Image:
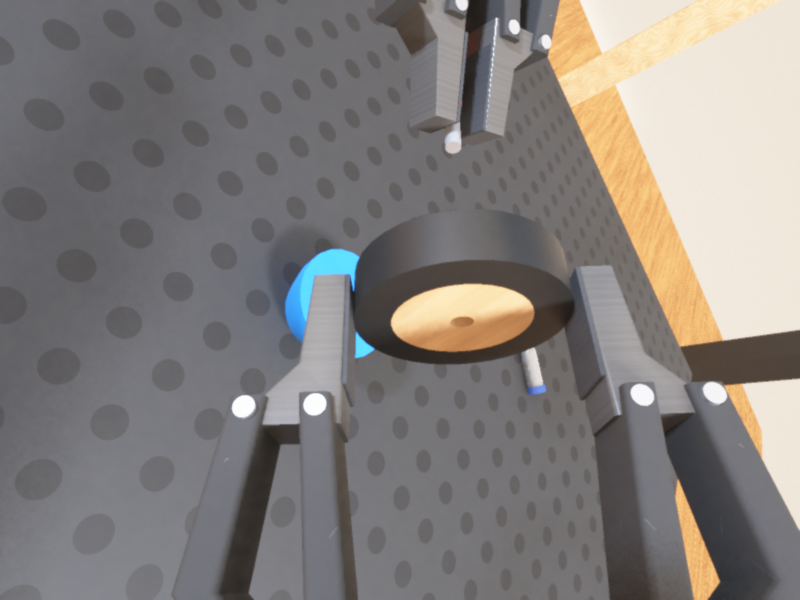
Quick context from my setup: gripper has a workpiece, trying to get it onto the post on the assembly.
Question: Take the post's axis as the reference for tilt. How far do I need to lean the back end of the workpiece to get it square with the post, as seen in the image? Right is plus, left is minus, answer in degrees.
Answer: -2°

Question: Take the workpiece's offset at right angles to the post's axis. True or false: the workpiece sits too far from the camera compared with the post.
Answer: False

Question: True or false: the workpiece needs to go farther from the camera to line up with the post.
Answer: True
